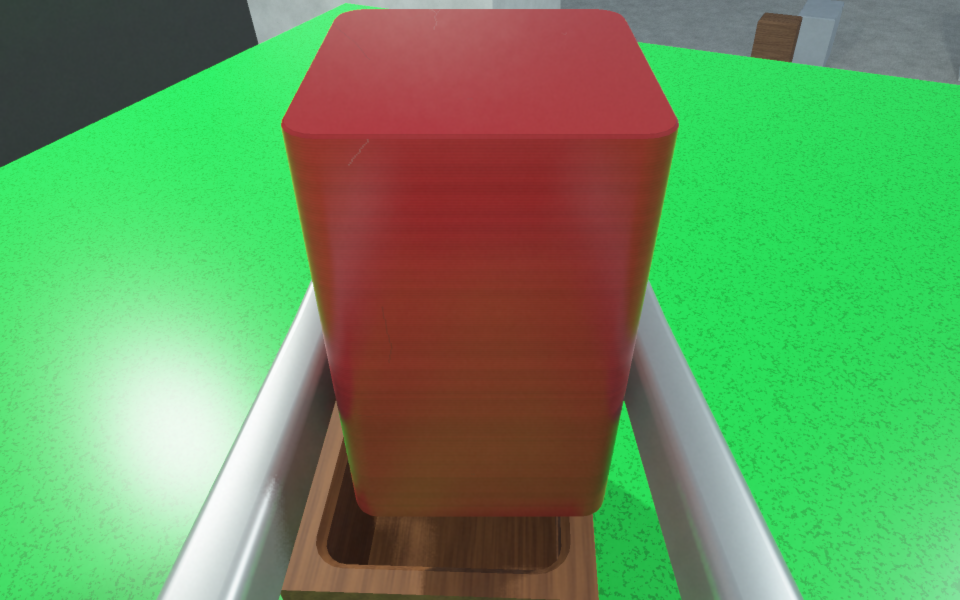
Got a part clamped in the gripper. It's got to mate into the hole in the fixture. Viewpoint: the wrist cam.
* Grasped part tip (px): (480, 419)
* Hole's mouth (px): (450, 460)
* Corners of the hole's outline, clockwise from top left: (365, 380), (556, 382), (562, 566), (319, 559)
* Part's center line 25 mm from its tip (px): (480, 342)
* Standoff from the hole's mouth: 13.2 mm
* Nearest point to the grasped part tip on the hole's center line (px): (445, 427)
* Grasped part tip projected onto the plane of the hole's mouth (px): (482, 453)
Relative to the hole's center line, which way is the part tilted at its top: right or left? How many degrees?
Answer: 3° right
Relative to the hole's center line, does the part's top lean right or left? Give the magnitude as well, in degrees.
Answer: 3° right
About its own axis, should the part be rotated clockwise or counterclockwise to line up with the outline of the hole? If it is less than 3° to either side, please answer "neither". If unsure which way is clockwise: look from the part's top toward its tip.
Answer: Clockwise
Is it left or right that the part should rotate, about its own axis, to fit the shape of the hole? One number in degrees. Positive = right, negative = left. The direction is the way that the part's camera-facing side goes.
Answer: -4
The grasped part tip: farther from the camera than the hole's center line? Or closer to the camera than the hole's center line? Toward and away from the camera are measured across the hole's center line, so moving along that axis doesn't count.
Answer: Farther
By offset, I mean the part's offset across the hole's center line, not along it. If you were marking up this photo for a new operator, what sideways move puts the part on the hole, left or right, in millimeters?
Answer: Left, 8.3 mm
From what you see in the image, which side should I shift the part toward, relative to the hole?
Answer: The left
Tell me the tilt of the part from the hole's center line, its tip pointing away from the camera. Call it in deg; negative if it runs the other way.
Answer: 0
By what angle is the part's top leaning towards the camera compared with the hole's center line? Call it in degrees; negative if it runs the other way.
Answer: 0
